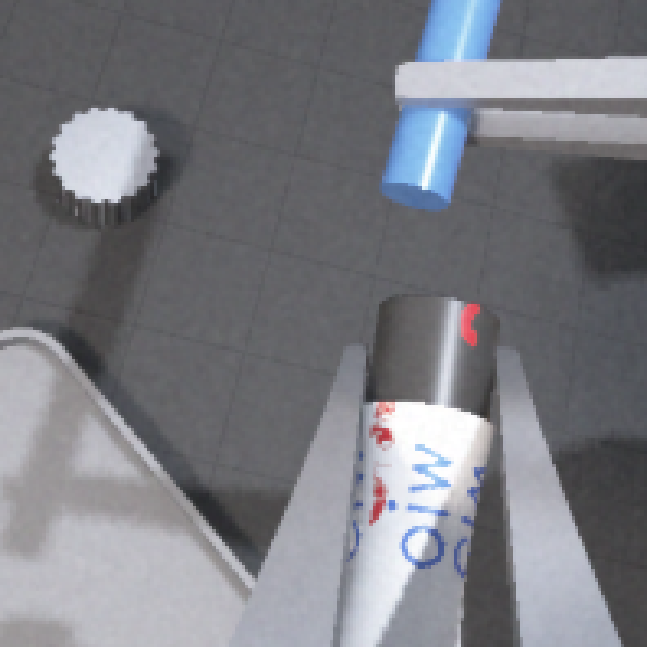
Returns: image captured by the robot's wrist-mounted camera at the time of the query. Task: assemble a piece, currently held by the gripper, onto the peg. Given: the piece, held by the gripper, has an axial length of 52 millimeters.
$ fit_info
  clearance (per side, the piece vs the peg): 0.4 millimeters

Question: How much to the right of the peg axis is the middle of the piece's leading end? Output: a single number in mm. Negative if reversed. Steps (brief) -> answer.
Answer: Leading end at (439, 313), peg at (414, 196)
Gap along the axis ≈ 14.1 mm
Pushed straight on, it lands at (463, 216)
Its miss has a component of 52.6 px to the right
Scale that way ≈ 7.27 px/mm
Offset = 52.6 / 7.27 = 7.2 mm
So: 7.2

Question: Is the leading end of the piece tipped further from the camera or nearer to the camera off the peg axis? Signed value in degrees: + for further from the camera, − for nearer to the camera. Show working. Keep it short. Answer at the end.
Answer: If it were straight, the piece would be seen about 77° from end-on
It's seen about 73° from end-on
Its tail end leans 77 - 73 = 4° nearer to the camera, so its leading end points further from the camera
So: 4

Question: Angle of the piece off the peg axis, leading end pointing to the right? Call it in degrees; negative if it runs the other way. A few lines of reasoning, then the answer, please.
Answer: Leading end at (439, 313)
30 mm back along its center line: (409, 545)
If it were straight, that would be at (382, 540)
The difference has a component of 25.9 px to the right
At about 8.02 px/mm, that's 25.9 / 8.02 = 3.2 mm
Its tail end leans asin(3.2 / 30) = 6° that way, so its leading end points to the left
So: -6

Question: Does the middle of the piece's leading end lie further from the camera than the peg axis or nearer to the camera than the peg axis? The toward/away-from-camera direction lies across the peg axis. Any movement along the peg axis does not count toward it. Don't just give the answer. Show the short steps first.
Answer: Leading end at (439, 313), peg at (414, 196)
Gap along the axis ≈ 14.1 mm
Pushed straight on, it lands at (463, 216)
Its miss has a component of 6.9 px further from the camera
Scale that way ≈ 2.24 px/mm
Offset = 6.9 / 2.24 = 3.1 mm
So: Further

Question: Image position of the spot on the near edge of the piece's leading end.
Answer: (444, 295)

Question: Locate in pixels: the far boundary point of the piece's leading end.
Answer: (434, 330)

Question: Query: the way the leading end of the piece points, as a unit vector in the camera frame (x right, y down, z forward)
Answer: [0.14, -0.90, 0.42]

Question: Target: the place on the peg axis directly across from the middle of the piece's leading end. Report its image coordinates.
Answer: (388, 294)
